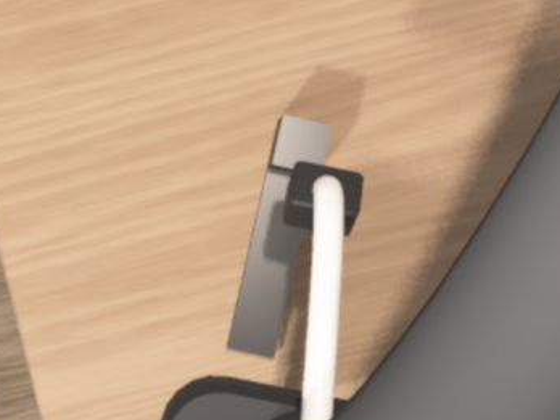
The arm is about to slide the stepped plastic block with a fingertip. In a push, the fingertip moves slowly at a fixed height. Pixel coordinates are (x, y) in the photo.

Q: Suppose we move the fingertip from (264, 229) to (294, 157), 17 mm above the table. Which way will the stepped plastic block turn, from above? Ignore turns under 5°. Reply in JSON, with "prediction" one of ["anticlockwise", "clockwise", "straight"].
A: {"prediction": "straight"}
